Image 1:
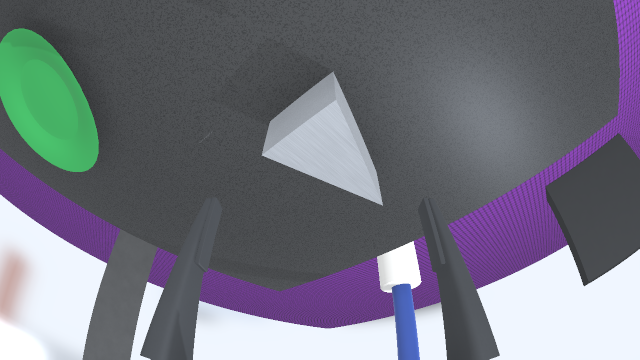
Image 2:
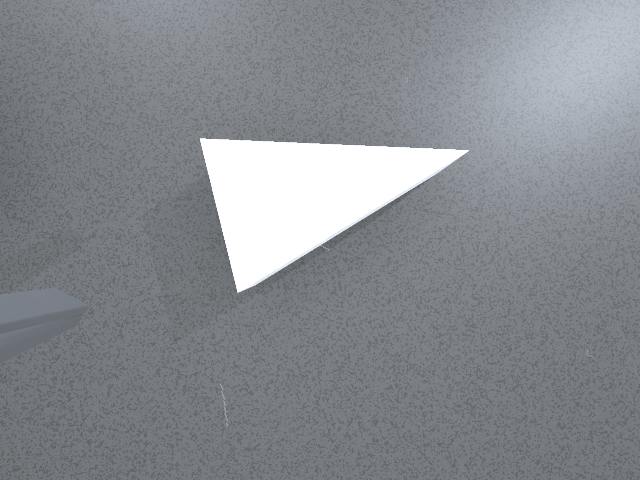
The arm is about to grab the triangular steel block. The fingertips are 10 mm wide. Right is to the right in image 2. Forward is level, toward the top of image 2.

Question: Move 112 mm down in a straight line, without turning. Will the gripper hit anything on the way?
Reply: Yes
